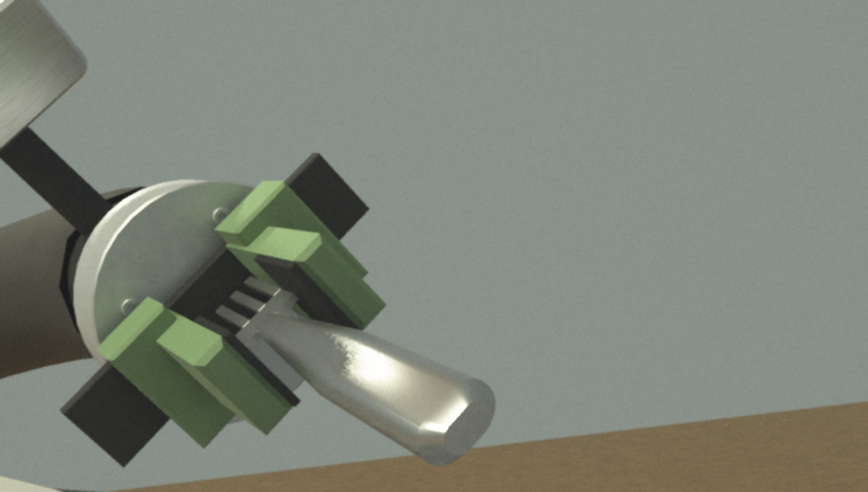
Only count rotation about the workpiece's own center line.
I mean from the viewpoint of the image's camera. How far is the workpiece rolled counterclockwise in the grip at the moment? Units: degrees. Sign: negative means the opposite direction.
0
